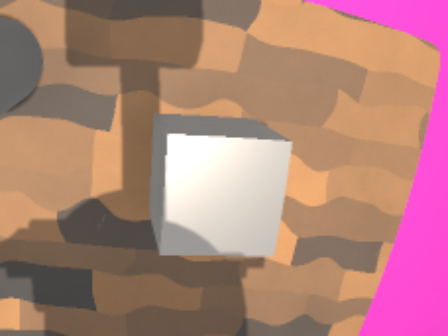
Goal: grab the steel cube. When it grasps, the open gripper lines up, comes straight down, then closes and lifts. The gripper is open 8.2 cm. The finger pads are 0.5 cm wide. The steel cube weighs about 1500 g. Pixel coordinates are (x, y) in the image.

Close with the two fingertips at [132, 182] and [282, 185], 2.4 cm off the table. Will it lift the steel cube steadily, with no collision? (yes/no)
yes
